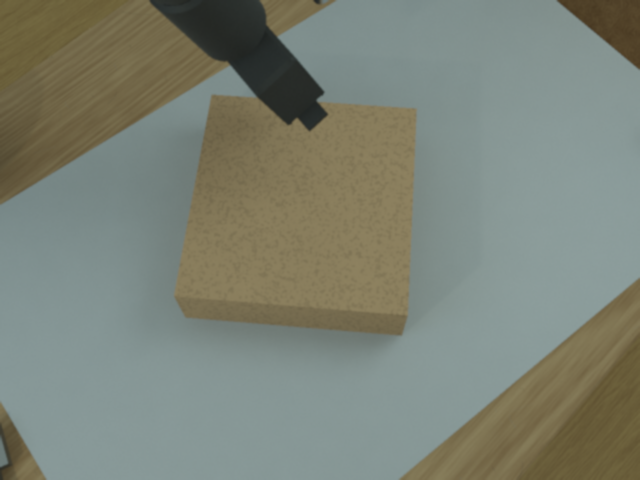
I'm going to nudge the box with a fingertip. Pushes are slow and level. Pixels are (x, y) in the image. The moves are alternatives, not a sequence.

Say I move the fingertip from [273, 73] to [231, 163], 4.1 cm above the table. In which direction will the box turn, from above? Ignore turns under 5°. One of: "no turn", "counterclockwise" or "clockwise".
counterclockwise

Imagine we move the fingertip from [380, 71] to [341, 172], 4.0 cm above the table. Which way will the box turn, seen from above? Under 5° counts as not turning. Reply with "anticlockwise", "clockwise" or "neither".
clockwise

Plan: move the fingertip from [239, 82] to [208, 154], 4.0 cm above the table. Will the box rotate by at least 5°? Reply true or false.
true

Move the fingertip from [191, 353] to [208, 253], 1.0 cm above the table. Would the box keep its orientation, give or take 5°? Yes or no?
No

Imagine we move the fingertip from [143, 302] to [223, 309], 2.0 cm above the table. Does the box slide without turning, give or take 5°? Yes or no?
No

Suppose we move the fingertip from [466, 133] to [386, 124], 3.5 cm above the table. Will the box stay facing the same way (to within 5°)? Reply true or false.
false
